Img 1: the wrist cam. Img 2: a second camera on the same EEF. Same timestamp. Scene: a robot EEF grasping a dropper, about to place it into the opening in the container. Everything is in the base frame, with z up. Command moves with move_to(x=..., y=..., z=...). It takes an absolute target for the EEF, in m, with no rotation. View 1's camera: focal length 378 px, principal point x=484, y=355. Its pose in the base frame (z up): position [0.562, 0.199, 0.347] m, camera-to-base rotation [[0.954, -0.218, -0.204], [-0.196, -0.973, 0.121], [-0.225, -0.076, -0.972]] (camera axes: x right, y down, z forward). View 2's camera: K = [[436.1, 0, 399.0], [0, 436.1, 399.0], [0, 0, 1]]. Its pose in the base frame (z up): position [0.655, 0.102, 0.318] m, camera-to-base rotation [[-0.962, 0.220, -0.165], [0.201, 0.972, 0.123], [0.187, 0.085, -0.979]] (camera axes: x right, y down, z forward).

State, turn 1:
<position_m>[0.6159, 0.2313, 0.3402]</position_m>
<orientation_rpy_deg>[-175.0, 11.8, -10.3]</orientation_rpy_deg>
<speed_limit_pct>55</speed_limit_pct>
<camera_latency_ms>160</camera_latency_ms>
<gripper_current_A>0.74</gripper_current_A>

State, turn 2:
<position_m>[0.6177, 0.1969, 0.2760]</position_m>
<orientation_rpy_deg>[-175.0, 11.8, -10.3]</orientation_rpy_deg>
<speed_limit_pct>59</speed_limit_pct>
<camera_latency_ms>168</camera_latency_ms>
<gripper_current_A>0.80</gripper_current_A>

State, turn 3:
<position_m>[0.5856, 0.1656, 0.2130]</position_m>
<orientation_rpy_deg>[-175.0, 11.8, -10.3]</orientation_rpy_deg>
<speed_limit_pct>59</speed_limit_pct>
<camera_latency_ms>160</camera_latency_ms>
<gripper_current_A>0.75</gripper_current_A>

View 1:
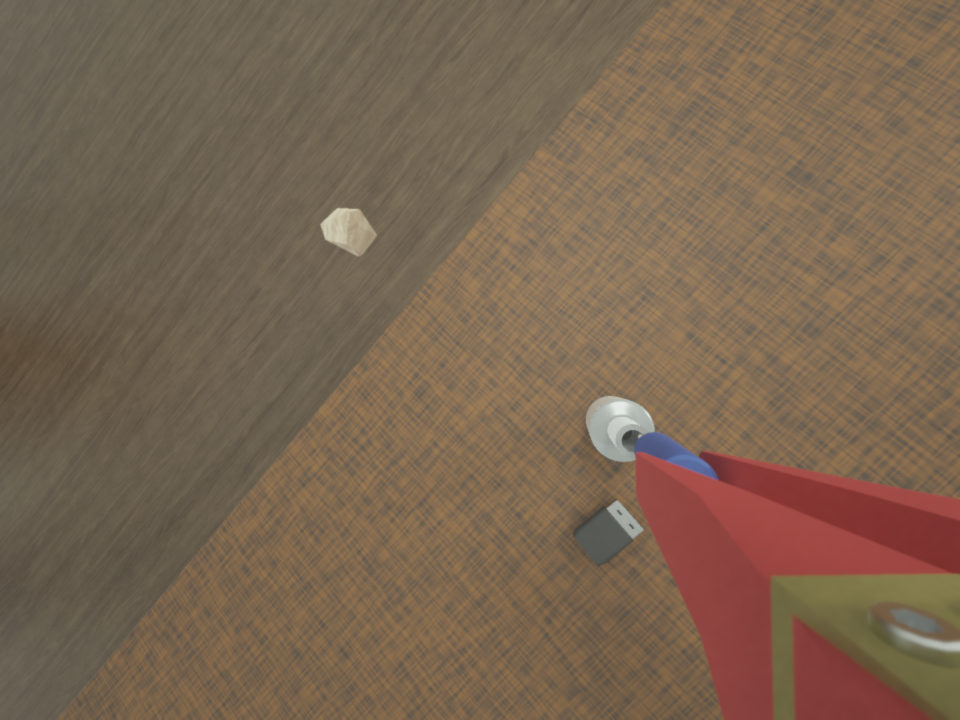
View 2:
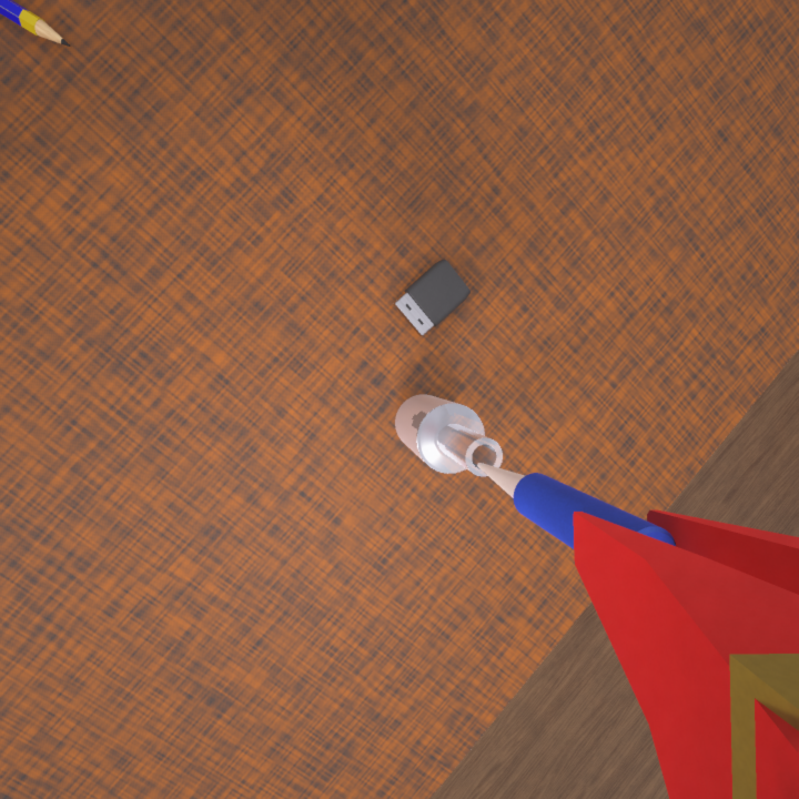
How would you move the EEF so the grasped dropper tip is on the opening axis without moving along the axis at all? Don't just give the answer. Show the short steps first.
Now at [0.5856, 0.1656, 0.2130]
Move by [-0.0038, -0.0023, 0.0000]
x: 0.5856 - 0.0038 = 0.5818
y: 0.1656 - 0.0023 = 0.1633
z: 0.2130 + 0.0000 = 0.2130
Final answer: move_to(x=0.5818, y=0.1633, z=0.2130)
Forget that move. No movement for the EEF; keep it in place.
move_to(x=0.5856, y=0.1656, z=0.2130)
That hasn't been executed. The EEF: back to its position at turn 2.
move_to(x=0.6177, y=0.1969, z=0.2760)
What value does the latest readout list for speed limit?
59%
